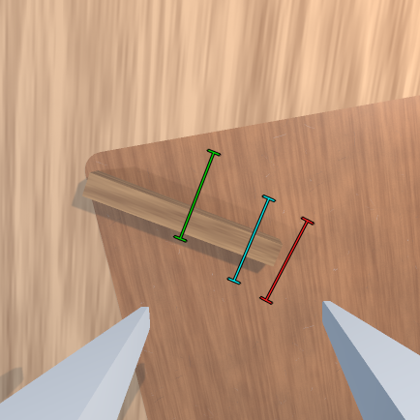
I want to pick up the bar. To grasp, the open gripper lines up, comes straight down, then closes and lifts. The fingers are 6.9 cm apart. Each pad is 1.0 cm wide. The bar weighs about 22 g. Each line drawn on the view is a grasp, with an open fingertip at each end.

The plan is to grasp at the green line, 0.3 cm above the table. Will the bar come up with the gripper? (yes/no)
yes
